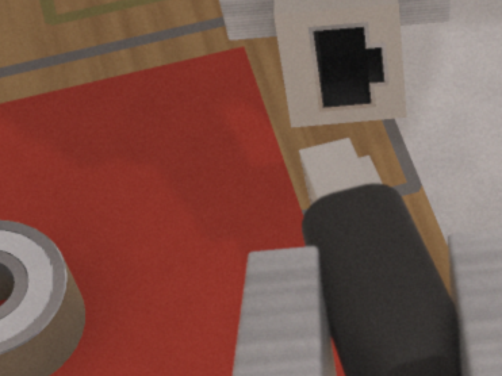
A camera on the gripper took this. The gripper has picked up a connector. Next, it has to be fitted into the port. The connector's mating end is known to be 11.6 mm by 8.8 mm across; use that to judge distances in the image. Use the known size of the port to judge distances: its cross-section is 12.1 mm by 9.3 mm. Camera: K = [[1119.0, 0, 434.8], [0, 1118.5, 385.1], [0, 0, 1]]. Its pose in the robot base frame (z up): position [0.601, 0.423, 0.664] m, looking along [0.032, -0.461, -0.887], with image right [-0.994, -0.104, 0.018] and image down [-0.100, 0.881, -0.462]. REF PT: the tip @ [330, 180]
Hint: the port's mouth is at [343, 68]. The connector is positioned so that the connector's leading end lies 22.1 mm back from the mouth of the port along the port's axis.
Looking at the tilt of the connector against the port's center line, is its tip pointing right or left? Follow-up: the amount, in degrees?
11° left

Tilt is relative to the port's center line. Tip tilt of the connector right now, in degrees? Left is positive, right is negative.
+11°

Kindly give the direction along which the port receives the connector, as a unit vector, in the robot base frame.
[0.18, -0.94, -0.30]

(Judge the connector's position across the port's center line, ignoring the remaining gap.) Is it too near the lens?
No

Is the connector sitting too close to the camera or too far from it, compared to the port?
Too far

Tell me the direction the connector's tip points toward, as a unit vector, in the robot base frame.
[0.37, -0.87, -0.31]

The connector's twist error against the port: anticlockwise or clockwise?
The twist error is anticlockwise.

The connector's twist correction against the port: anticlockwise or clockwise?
The twist correction is clockwise.

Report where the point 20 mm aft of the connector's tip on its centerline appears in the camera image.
[368, 271]

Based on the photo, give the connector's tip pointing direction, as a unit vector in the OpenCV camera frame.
[-0.29, -0.66, 0.69]

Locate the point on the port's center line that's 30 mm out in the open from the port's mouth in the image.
[351, 190]

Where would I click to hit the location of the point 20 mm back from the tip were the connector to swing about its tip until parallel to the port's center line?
[335, 277]

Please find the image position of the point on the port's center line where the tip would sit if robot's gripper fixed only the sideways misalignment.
[348, 154]

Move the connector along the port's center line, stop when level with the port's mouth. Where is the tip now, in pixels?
[326, 92]

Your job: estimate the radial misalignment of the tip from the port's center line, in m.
0.0046
